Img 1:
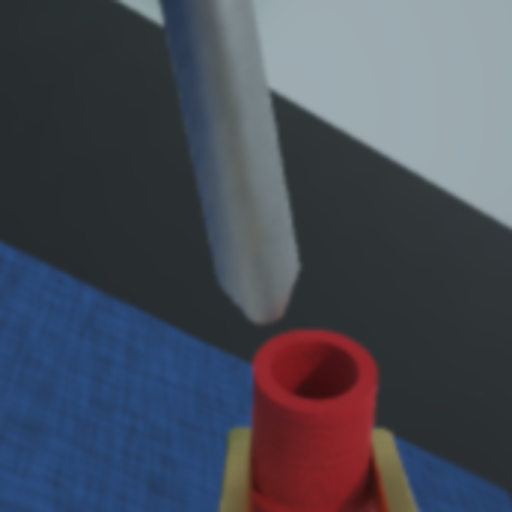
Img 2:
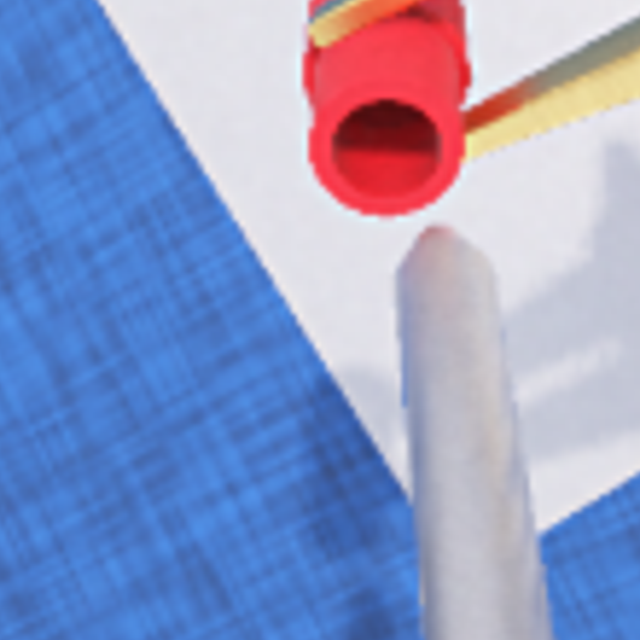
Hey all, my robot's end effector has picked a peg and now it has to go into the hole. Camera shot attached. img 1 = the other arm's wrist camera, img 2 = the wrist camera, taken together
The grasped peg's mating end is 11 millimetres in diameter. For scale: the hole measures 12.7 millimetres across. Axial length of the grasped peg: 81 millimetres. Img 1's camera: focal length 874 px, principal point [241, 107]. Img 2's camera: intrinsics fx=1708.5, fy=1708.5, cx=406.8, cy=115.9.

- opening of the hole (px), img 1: [314, 368]
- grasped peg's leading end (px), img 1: [266, 312]
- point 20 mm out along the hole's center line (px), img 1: [321, 249]
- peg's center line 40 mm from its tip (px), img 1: [212, 33]
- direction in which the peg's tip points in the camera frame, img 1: [0.17, 0.92, 0.35]
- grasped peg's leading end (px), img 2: [439, 239]
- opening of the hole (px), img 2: [386, 149]
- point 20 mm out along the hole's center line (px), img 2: [386, 242]
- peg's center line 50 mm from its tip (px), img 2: [487, 629]
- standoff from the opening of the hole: 11.3 mm
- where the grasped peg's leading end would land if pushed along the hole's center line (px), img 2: [436, 188]
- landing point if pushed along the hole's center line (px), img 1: [264, 378]
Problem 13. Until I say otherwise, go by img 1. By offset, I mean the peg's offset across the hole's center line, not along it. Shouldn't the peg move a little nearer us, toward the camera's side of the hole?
No
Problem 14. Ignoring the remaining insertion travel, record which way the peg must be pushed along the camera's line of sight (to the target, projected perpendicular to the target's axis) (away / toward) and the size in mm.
Away, 2.8 mm
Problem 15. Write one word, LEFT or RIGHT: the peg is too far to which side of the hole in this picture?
LEFT
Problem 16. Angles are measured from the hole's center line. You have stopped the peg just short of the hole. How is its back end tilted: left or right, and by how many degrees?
Left, 10.6°
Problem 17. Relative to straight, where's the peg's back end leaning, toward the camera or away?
It's leaning away from the camera.
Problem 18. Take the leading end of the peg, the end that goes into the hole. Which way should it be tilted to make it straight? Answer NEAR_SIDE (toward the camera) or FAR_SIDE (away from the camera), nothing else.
FAR_SIDE
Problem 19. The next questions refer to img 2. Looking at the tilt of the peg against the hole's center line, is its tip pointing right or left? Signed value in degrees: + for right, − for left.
-2.9
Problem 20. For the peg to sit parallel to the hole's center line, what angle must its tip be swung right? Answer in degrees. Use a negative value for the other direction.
2.9
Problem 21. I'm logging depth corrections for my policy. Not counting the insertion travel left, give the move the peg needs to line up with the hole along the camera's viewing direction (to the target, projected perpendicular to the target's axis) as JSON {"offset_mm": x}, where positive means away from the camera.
{"offset_mm": -5.2}
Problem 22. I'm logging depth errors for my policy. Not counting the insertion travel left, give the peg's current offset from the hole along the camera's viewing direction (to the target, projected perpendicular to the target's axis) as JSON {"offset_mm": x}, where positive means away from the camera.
{"offset_mm": 5.2}
